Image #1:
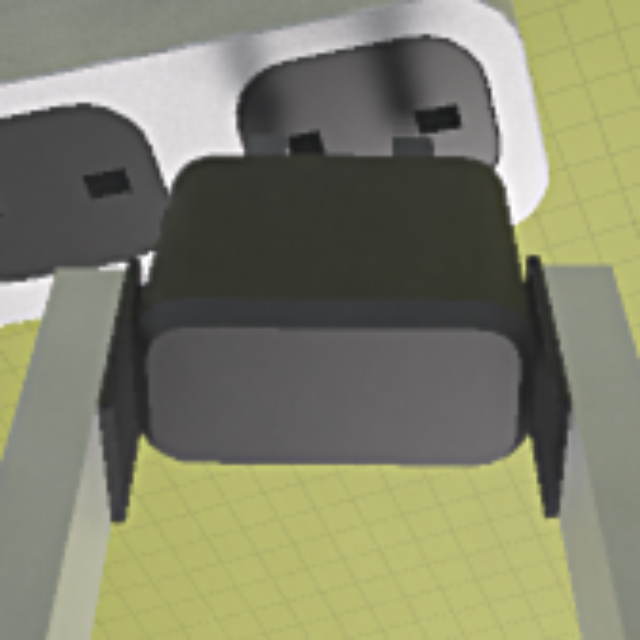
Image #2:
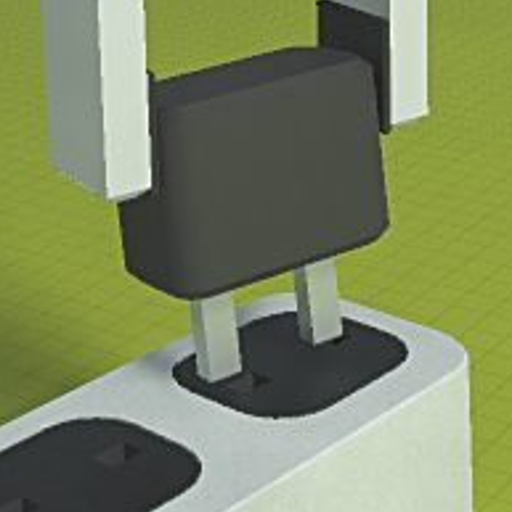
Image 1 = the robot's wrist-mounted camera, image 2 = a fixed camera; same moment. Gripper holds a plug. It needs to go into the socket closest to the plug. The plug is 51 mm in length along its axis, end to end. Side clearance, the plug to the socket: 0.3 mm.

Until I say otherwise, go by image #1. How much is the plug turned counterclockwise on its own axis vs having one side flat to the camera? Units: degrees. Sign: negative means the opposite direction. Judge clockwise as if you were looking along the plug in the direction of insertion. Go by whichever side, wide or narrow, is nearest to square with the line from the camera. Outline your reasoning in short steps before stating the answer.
Across its tip, its midline runs from (249, 145) to (432, 146)
Square to the camera, that would run from (249, 143) to (432, 148)
So it's rolled about 2° counterclockwise
Answer: 2
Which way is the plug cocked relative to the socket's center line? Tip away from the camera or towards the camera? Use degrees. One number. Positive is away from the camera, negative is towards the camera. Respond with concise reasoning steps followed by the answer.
Tip at (340, 146)
50 mm back along its center line: (333, 391)
If it were straight, that would be at (341, 420)
The difference has a component of 27.7 px towards the camera
At about 6.38 px/mm, that's 27.7 / 6.38 = 4.3 mm
Its rear end leans asin(4.3 / 50) = 5° that way, so its tip points away from the camera
Answer: 5
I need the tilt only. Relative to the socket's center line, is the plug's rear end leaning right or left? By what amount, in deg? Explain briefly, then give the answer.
Tip at (340, 146)
50 mm back along its center line: (333, 391)
If it were straight, that would be at (341, 420)
The difference has a component of 7.1 px left
At about 8.71 px/mm, that's 7.1 / 8.71 = 0.8 mm
Its rear end leans asin(0.8 / 50) = 1° that way, so its tip points right
Answer: Left, 1 degree
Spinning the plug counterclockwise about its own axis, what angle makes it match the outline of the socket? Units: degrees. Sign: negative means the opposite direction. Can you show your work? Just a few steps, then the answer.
Across its tip, its midline runs from (249, 145) to (432, 146)
Matched to the socket, that would run from (252, 163) to (430, 128)
So it's rolled about 13° clockwise
Answer: 13
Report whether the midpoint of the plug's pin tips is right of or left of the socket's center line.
Left
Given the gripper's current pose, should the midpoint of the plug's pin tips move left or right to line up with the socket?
Right
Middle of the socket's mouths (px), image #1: (369, 133)
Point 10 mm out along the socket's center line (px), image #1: (370, 175)
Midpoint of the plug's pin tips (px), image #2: (271, 357)
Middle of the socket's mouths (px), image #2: (290, 360)
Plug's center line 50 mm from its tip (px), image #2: (238, 80)
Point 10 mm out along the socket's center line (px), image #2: (287, 307)
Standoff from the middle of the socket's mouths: 2.2 mm
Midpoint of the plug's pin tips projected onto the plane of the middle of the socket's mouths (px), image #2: (272, 368)
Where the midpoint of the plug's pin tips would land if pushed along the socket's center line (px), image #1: (340, 137)
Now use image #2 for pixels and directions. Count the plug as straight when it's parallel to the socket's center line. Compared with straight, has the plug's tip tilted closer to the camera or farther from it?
Closer to the camera.
